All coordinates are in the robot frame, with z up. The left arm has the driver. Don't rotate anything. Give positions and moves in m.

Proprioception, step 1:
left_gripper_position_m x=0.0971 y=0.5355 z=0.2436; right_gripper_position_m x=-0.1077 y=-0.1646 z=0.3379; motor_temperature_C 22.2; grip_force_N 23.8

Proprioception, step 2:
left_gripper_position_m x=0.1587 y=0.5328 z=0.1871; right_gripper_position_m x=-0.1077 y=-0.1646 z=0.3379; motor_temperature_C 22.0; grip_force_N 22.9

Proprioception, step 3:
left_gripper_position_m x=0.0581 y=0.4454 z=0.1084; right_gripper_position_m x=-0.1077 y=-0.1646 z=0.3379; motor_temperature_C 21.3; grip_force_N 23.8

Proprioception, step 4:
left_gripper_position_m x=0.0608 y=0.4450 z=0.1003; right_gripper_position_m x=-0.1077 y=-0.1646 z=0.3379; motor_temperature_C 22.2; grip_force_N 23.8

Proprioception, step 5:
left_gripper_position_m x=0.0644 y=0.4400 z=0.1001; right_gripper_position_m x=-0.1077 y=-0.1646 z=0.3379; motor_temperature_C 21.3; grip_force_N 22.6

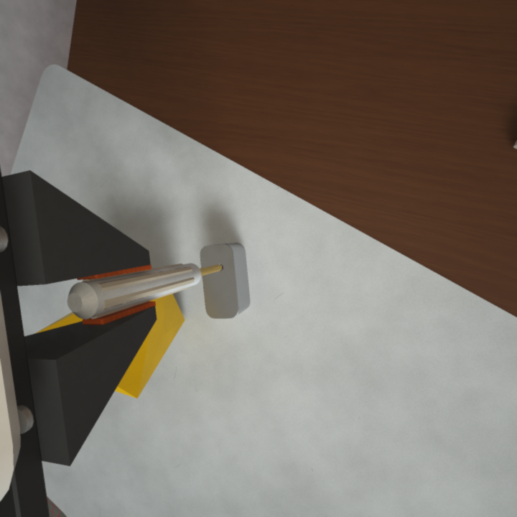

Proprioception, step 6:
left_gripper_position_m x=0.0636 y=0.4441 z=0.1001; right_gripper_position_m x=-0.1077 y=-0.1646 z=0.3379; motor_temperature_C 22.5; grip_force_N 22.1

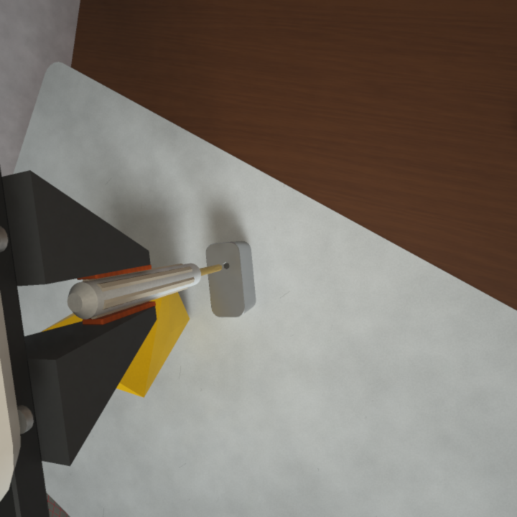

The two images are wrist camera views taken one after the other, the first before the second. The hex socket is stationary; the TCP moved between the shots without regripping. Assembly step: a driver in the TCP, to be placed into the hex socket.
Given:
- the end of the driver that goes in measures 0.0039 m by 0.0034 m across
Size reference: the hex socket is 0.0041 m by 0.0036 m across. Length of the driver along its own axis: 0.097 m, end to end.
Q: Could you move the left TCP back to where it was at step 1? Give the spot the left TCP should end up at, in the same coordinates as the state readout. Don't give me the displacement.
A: x=0.0971 y=0.5355 z=0.2436
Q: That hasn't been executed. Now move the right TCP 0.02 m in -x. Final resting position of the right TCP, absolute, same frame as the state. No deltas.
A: x=-0.1277 y=-0.1646 z=0.3379
